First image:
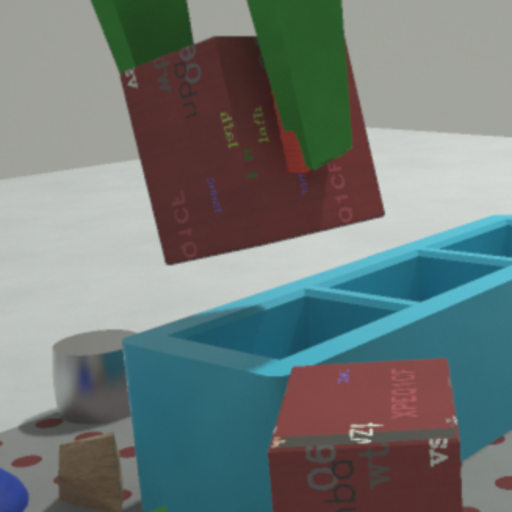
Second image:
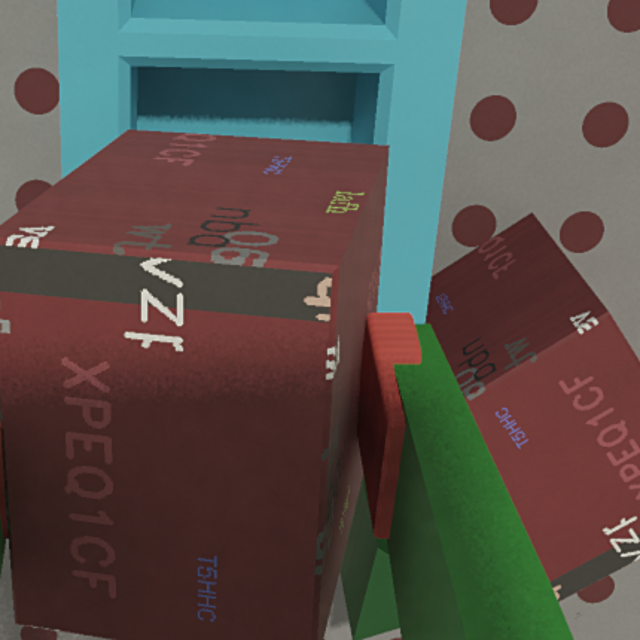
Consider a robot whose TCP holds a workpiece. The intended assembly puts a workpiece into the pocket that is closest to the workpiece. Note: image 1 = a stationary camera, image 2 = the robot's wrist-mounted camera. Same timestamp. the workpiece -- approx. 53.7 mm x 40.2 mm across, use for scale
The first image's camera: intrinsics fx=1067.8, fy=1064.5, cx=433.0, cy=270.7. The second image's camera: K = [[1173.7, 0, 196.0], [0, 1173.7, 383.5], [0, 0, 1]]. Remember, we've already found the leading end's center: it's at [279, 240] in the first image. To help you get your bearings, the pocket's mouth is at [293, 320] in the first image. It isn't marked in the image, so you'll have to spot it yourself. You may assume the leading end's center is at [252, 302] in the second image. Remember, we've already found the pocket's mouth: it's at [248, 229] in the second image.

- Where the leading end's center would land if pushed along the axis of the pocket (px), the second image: [246, 246]
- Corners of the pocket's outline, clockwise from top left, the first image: [175, 334], [304, 290], [404, 306], [279, 357]

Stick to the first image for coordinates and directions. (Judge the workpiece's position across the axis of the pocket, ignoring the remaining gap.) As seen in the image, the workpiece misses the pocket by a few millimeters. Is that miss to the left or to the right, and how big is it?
To the left, 2.3 mm
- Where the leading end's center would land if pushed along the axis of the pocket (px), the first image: [286, 322]

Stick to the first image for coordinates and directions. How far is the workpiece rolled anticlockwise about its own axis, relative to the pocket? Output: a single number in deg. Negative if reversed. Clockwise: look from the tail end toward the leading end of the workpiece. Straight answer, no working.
2

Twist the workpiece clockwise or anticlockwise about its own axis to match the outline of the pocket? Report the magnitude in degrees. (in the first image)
Clockwise, 2°
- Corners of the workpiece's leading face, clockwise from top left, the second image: [133, 133], [385, 148], [362, 459], [139, 432]

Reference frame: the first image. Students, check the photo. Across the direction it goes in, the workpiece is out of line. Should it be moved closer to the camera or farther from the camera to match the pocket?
Farther
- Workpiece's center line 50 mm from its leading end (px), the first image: [240, 74]
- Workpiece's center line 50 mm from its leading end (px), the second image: [171, 442]
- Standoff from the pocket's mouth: 2.54 cm
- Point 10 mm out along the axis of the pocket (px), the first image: [290, 288]

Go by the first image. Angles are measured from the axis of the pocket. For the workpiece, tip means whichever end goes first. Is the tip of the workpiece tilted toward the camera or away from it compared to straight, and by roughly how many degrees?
Toward the camera, 11°

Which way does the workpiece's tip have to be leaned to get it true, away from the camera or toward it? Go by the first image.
Away
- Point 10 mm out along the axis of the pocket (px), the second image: [250, 249]

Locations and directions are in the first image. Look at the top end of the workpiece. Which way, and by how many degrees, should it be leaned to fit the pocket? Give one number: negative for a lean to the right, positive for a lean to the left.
-9°

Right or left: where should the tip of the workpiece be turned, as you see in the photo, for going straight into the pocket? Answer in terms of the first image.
left
